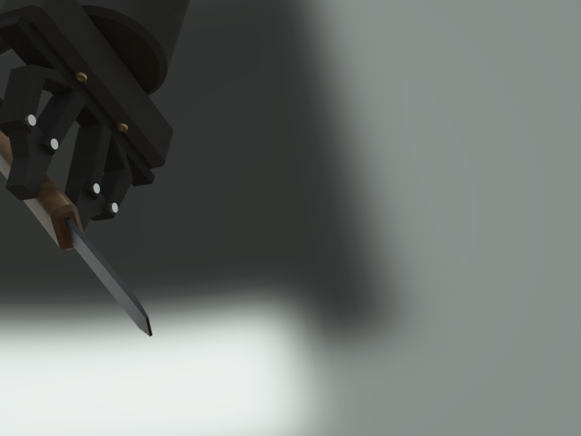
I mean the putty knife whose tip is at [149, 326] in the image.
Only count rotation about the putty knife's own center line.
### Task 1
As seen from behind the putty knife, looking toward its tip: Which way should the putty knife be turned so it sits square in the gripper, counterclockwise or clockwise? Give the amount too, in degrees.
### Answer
clockwise, 24°
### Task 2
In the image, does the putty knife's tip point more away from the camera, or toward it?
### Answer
toward
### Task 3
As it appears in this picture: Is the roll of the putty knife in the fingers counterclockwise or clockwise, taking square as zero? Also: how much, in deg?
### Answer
clockwise, 24°
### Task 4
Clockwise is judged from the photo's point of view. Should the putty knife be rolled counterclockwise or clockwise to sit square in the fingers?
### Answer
counterclockwise
